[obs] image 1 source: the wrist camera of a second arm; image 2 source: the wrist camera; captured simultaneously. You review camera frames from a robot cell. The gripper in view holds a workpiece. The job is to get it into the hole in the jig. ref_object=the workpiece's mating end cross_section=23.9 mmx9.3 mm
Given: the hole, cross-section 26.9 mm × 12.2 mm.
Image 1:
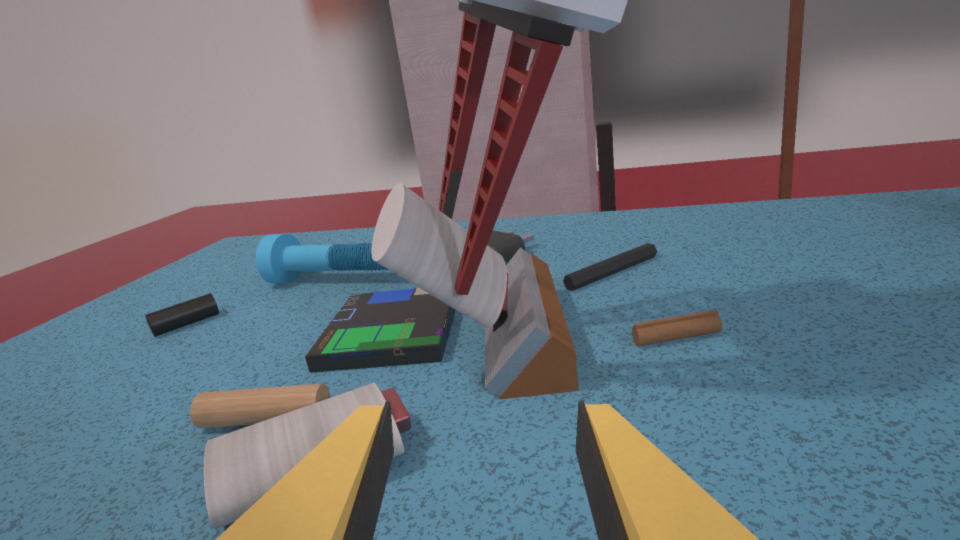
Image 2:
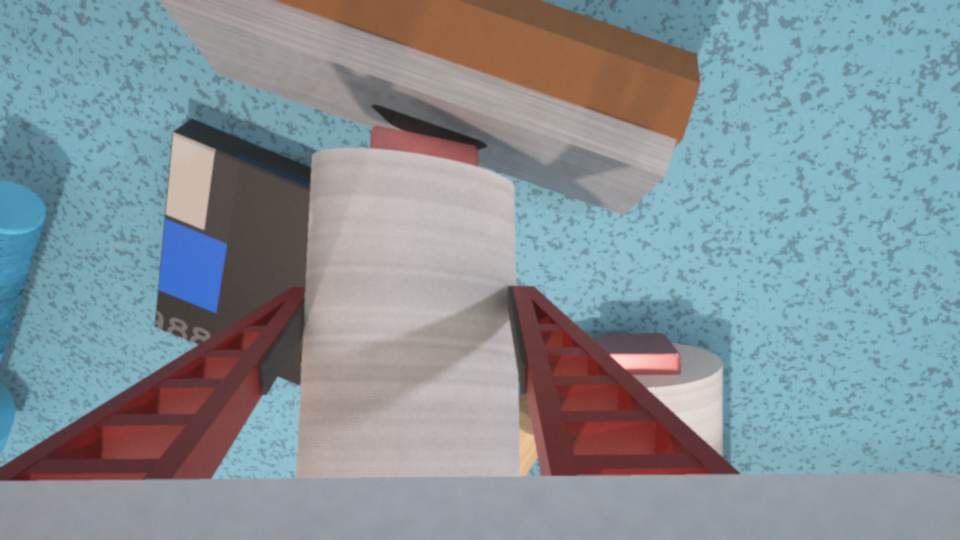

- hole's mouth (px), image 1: [499, 315]
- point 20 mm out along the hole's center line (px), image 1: [467, 294]
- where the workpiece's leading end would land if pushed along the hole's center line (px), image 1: [511, 301]
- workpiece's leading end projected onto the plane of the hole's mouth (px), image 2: [429, 117]
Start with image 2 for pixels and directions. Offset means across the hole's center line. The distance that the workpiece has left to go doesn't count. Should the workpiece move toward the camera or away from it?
away
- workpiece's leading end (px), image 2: [419, 143]
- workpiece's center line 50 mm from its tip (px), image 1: [424, 244]
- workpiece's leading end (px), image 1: [501, 295]
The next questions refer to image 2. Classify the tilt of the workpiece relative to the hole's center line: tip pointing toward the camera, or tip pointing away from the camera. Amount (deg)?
away, 10 degrees
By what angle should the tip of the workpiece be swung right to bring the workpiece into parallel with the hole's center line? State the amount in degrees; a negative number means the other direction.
18
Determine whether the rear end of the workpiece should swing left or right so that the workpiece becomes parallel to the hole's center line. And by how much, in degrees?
left, 18 degrees
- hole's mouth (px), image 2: [429, 131]
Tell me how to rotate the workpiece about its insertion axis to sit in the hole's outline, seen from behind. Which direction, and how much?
Counterclockwise, 25 degrees
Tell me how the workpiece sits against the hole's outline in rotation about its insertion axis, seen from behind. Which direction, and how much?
Clockwise, 25 degrees
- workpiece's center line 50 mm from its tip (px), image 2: [416, 385]
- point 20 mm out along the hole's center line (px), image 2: [399, 214]
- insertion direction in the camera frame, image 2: [0.33, -0.93, 0.14]
